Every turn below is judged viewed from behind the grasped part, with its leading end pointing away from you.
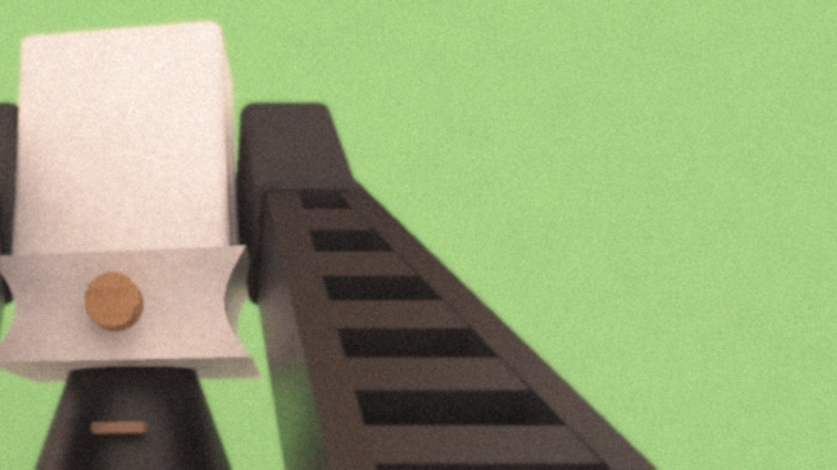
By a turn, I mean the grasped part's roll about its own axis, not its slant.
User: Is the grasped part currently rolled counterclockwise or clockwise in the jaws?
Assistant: Counterclockwise
